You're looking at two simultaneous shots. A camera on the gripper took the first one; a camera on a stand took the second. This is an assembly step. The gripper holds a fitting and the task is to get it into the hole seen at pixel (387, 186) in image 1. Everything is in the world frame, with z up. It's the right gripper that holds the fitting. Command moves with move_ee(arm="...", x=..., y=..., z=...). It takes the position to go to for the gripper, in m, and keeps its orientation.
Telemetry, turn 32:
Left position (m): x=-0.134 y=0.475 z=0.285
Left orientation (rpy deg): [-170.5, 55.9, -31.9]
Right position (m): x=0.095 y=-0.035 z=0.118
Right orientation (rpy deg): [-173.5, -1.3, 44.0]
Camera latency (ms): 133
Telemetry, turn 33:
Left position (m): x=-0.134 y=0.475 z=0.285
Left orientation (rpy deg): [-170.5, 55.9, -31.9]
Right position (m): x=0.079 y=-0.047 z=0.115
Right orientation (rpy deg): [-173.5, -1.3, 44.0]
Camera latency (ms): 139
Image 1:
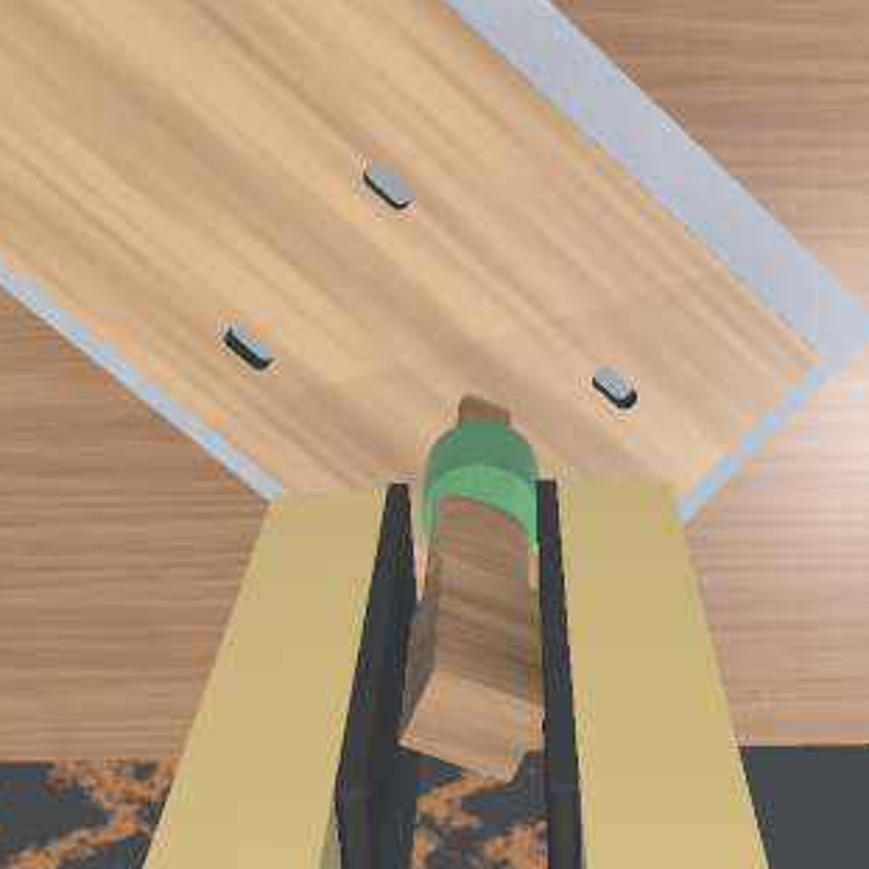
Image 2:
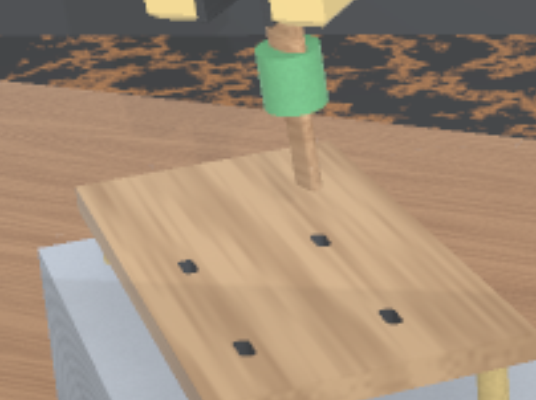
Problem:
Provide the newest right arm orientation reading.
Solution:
[-173.5, -1.3, 44.0]

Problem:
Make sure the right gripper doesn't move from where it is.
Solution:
move_ee(arm="right", x=0.079, y=-0.047, z=0.115)
